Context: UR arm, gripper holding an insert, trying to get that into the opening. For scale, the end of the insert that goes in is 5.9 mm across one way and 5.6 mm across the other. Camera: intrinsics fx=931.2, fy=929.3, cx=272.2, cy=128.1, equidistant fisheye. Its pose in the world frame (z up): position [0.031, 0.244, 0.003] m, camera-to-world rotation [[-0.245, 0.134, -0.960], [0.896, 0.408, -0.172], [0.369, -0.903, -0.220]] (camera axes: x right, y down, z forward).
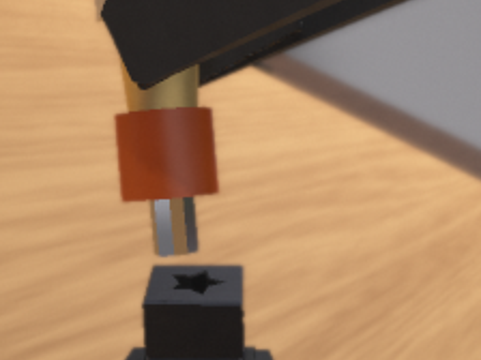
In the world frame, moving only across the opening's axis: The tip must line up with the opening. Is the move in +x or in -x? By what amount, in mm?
4.9 mm -x
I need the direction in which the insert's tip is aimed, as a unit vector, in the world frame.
[0.15, 0.49, -0.86]
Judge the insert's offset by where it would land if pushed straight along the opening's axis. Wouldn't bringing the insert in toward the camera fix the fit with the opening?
No
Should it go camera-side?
No.
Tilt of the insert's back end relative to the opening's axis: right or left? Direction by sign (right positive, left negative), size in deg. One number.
-3.6
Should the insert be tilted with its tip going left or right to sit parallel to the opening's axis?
left
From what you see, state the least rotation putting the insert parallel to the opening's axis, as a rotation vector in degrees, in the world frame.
[-9, 14, 6]
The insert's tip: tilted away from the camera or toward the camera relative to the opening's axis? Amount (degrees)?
17.7° toward
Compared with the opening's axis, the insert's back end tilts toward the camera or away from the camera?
away
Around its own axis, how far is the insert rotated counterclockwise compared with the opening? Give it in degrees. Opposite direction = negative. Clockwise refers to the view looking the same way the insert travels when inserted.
17.8
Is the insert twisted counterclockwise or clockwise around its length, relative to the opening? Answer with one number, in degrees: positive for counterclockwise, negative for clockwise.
17.8
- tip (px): (175, 254)
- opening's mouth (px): (195, 281)
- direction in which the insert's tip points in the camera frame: [0.09, 1.00, -0.04]
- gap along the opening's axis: 6.0 mm
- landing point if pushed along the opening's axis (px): (177, 296)
